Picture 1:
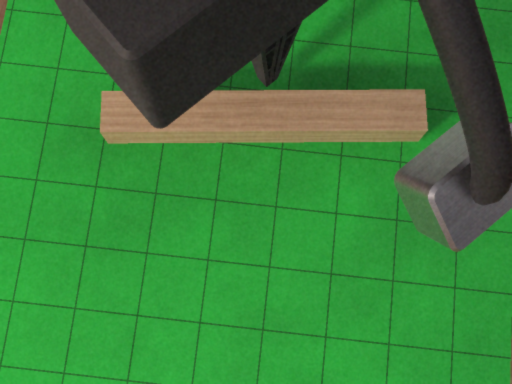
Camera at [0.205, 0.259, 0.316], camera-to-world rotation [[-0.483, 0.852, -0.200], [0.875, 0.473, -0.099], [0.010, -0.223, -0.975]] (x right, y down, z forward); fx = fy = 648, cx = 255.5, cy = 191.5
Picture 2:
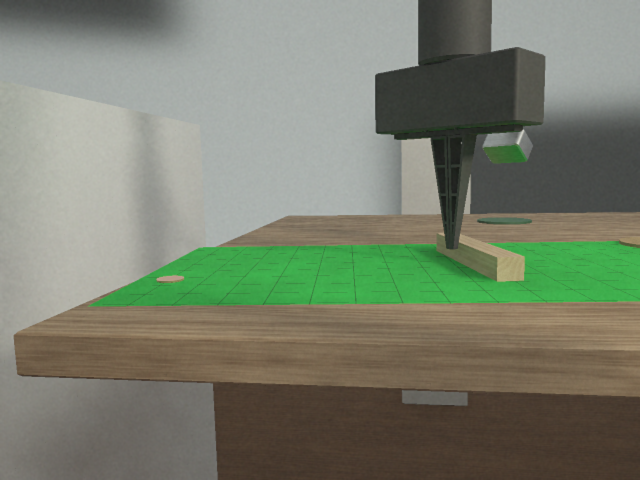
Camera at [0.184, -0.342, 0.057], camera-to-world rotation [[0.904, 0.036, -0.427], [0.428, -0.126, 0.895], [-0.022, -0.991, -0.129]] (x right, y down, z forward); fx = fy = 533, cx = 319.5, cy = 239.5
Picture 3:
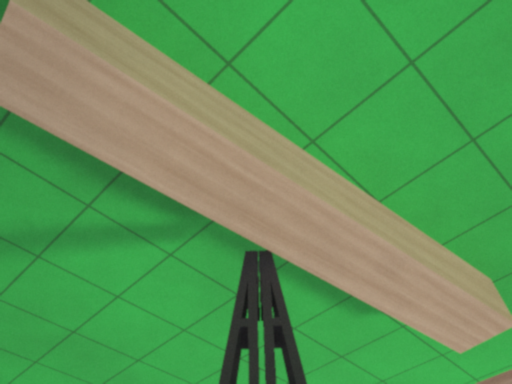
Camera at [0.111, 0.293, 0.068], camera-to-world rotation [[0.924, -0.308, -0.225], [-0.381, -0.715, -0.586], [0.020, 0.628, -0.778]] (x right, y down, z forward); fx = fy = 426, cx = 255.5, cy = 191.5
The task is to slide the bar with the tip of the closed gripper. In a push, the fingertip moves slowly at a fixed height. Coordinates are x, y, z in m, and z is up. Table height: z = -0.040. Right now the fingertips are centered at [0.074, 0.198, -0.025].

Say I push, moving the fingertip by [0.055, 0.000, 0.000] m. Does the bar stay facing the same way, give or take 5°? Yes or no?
No
